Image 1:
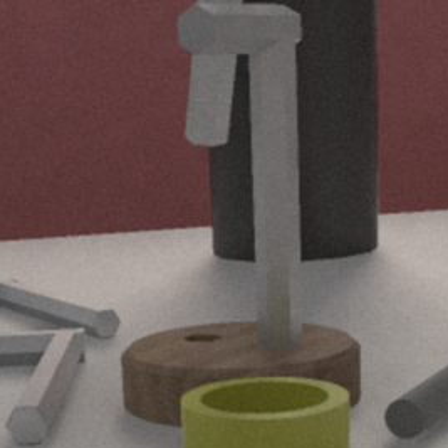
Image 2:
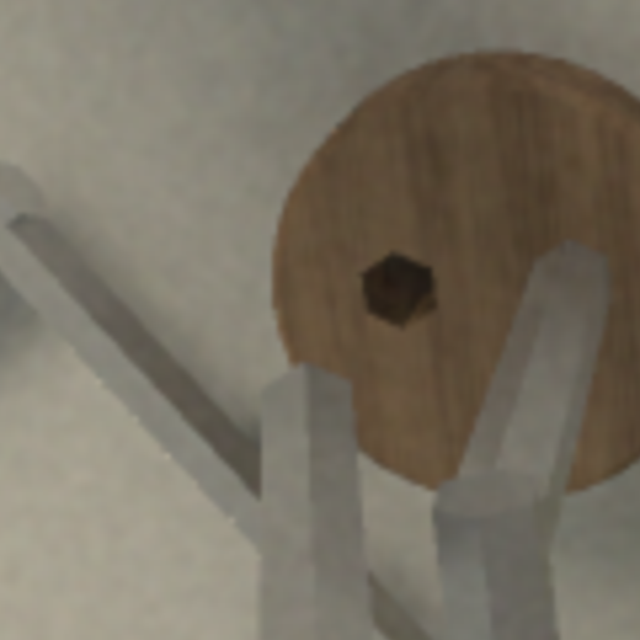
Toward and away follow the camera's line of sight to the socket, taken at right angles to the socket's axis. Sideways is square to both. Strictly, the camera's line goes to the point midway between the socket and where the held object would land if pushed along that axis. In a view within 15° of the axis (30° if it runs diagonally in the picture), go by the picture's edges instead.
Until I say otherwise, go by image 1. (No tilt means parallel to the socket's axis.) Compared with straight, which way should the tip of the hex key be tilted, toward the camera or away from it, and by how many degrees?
Toward the camera, 13°
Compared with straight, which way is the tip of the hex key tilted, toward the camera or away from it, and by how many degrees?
Away from the camera, 13°
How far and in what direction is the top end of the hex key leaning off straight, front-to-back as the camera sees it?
13° toward the camera
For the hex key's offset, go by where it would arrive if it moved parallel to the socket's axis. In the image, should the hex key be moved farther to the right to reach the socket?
No
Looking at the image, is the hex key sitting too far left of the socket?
No
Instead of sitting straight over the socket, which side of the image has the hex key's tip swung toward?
Left
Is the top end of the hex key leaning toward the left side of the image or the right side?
Right side
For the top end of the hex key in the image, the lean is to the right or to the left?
right
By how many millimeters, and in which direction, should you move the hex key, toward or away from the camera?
3 mm toward the camera
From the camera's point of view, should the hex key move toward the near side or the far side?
Toward the near side.
